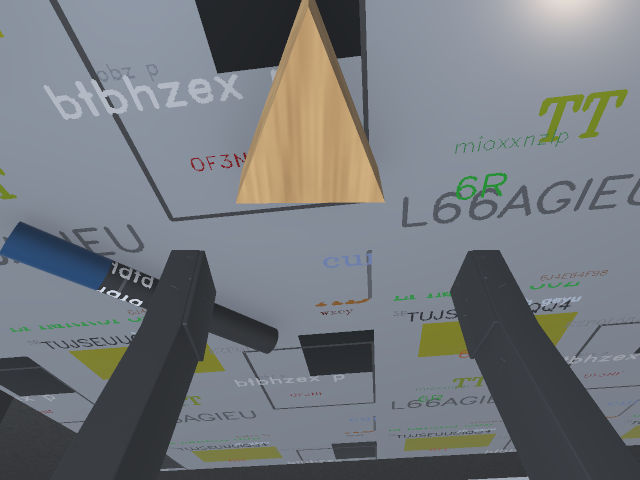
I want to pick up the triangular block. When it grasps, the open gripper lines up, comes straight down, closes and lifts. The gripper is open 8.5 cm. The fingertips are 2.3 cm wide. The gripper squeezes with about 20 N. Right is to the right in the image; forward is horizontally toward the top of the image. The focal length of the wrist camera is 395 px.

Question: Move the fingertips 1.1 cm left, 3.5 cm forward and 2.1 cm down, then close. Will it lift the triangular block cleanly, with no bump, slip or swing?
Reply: No
